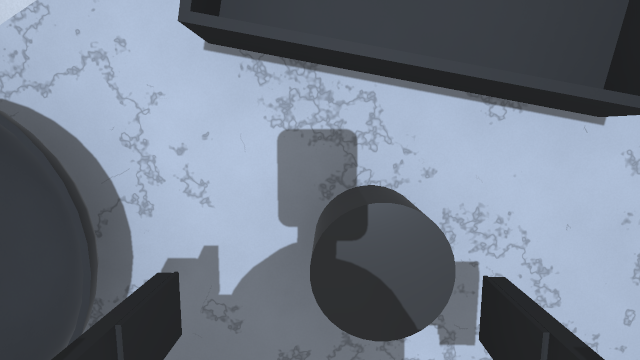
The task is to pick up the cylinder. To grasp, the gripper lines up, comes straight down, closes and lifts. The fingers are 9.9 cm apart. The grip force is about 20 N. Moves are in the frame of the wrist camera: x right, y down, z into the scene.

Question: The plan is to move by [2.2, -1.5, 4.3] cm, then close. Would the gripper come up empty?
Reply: No.

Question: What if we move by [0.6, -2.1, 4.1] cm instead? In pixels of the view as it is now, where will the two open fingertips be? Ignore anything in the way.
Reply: [229, 224] and [451, 226]
